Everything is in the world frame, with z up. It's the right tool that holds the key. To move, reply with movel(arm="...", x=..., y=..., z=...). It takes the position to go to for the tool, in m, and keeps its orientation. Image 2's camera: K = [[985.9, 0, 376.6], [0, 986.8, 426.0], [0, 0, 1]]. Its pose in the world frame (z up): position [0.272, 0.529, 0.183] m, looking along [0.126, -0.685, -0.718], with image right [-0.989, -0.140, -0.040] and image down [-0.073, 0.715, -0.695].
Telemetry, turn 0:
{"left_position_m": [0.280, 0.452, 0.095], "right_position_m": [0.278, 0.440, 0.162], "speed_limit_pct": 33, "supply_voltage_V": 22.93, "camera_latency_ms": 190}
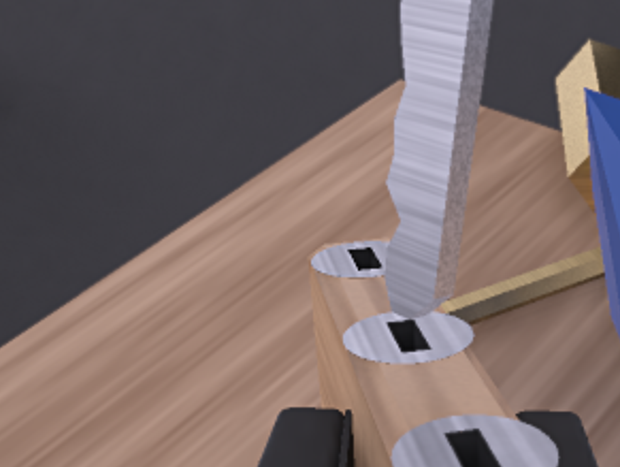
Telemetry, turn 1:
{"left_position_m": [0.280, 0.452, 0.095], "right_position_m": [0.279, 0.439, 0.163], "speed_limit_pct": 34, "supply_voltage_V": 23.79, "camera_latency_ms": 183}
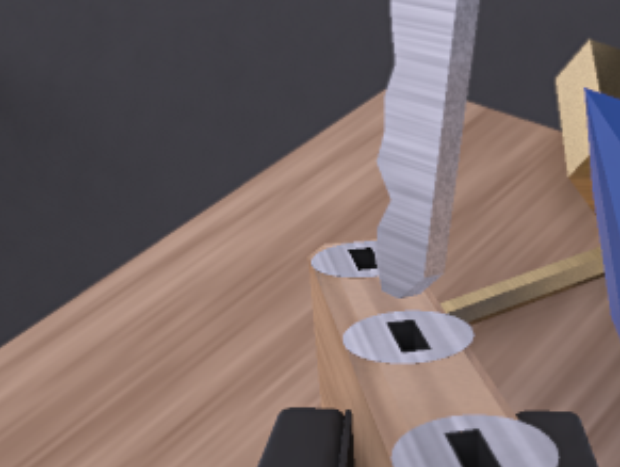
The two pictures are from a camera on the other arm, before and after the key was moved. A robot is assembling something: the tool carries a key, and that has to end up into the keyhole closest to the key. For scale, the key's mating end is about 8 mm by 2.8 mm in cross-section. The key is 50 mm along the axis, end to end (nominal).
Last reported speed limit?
34%
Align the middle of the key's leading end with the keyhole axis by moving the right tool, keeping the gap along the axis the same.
movel(arm="right", x=0.279, y=0.432, z=0.161)
